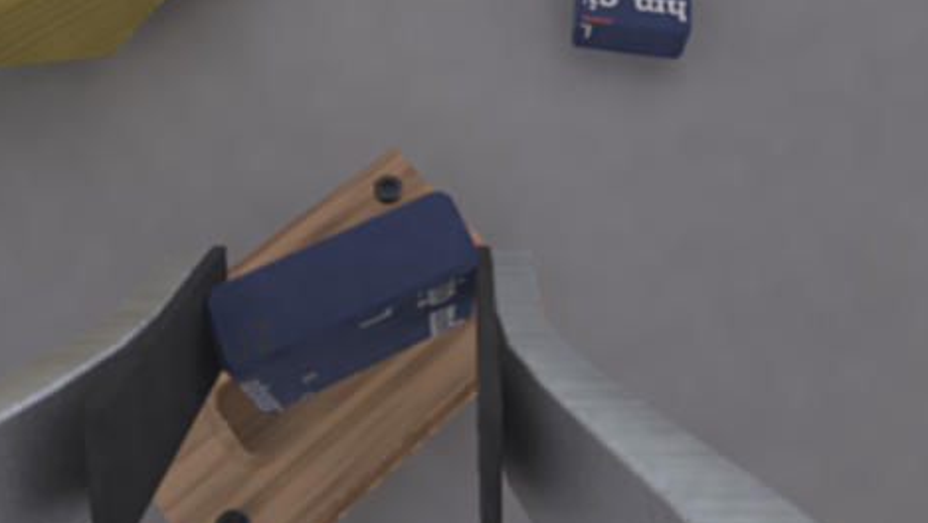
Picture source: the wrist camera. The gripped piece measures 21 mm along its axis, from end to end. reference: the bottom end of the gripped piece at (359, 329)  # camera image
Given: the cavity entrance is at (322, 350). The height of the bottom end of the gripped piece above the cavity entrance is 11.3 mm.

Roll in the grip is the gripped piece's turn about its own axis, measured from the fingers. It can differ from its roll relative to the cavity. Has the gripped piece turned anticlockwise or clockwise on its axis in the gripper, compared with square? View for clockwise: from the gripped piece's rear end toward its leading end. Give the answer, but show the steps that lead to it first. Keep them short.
Across its leading end, its midline runs from (255, 377) to (457, 283)
Square in the fingers, that would run from (249, 328) to (468, 329)
So it's rolled about 26° anticlockwise
So: anticlockwise
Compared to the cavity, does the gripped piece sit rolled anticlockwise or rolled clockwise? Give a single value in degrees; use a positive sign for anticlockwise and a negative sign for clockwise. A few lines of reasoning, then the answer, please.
Across its leading end, its midline runs from (255, 377) to (457, 283)
Matched to the cavity, that would run from (269, 404) to (441, 259)
So it's rolled about 16° clockwise
So: -16
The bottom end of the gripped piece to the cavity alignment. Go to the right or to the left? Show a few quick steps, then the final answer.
Leading end at (359, 329), cavity at (322, 350)
Gap along the axis ≈ 11.3 mm
Pushed straight in, it lands at (364, 355)
Its miss has a component of 39.8 px to the right
Scale that way ≈ 7.42 px/mm
Offset = 39.8 / 7.42 = 5.4 mm
So: left
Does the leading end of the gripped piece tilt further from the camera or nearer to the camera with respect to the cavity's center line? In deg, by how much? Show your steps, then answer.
If it were straight, the gripped piece would be seen about 19° from end-on
It's seen about 16° from end-on
Its rear end leans 19 - 16 = 3° nearer to the camera, so its leading end points further from the camera
So: 3° further
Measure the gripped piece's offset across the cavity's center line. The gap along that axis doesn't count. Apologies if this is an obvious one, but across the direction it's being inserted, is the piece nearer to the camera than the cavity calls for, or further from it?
nearer
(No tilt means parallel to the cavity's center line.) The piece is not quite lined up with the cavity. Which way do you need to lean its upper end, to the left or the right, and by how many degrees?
To the right, 2°
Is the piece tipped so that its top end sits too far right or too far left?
left
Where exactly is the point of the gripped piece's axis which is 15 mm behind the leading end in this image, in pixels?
(347, 293)
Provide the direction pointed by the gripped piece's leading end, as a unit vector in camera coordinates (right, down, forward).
[-0.01, 0.51, 0.86]
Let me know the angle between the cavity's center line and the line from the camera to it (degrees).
18
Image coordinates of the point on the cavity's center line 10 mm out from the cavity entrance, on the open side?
(314, 326)
